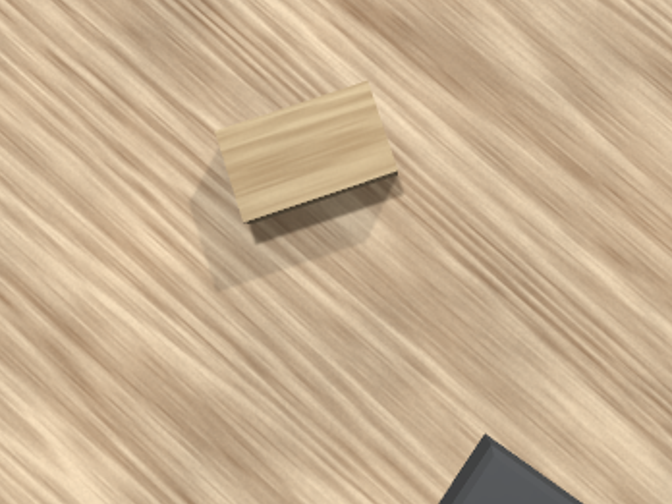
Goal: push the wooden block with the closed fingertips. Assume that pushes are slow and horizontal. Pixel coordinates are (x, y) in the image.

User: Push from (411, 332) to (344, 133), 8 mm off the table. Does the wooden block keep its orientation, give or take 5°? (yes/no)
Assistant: no

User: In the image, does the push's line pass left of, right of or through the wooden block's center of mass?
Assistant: Right of it

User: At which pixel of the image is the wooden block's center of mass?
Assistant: (308, 153)
